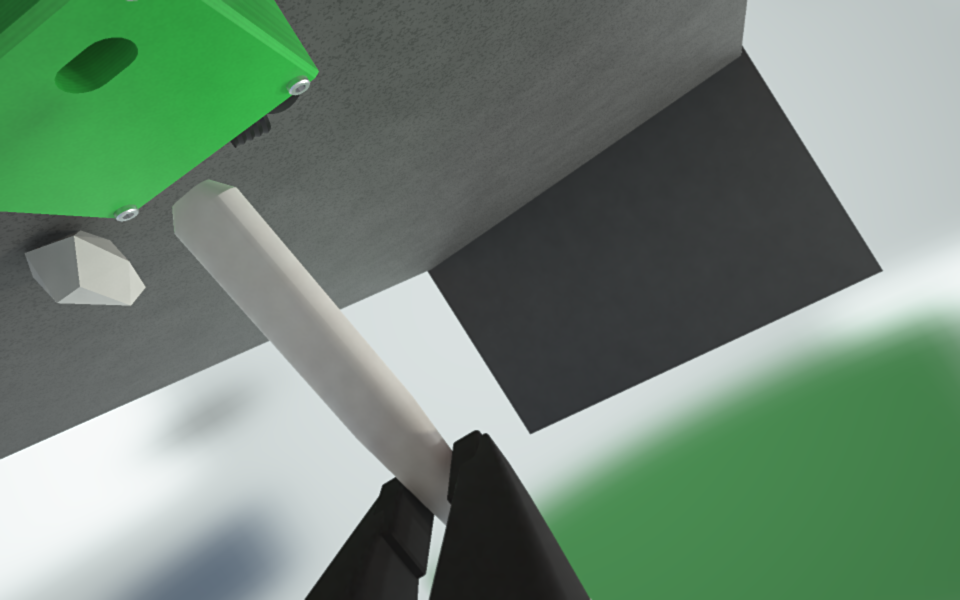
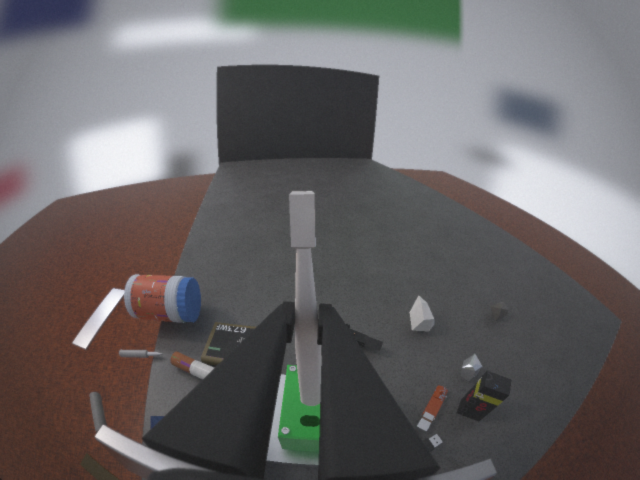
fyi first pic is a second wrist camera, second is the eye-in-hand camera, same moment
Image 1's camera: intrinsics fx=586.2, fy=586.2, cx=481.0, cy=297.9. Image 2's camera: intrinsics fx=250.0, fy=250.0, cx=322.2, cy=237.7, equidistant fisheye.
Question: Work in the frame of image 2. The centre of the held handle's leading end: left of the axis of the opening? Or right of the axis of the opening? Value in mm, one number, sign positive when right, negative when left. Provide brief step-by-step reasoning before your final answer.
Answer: Leading end at [311, 402], opening at [310, 420]
Gap along the axis ≈ 26.4 mm
Pushed straight in, it lands at [311, 415]
Its miss has a component of 0.6 px right
Scale that way ≈ 1.29 px/mm
Offset = 0.6 / 1.29 = 0.5 mm
=> 0.5
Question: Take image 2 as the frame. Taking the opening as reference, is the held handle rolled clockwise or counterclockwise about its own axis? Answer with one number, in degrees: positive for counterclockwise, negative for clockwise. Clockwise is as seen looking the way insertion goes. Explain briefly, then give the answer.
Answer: Across its leading end, its midline runs from [305, 402] to [317, 402]
Matched to the opening, that would run from [305, 402] to [317, 403]
So it's rolled about 2° counterclockwise
=> 2
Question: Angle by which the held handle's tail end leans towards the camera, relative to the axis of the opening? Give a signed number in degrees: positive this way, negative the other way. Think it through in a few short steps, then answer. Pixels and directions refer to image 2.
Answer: If it were straight, the held handle would be seen about 24° from end-on
It's seen about 36° from end-on
Its tail end leans 36 - 24 = 12° away from the camera, so its leading end points towards the camera
=> -12
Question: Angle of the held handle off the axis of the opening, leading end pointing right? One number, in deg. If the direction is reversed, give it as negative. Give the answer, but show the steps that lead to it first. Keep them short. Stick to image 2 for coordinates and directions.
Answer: Leading end at [311, 402]
50 mm back along its center line: [308, 353]
If it were straight, that would be at [313, 367]
The difference has a component of 5.4 px left
At about 1.77 px/mm, that's 5.4 / 1.77 = 3.1 mm
Its tail end leans asin(3.1 / 50) = 4° that way, so its leading end points right
=> 4
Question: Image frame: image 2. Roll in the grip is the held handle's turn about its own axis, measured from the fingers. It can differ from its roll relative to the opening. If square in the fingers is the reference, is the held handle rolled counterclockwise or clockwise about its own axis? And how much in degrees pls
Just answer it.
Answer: 1° counterclockwise
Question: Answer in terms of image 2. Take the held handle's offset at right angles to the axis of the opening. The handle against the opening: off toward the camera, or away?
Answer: away
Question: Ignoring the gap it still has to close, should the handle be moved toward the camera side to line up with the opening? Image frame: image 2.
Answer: Yes
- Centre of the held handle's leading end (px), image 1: [191, 193]
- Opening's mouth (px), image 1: [97, 66]
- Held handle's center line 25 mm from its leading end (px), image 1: [279, 296]
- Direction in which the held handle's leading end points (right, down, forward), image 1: [-0.60, -0.77, -0.20]
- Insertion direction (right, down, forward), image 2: [-0.05, 0.88, 0.48]
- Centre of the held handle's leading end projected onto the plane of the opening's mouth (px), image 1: [116, 75]
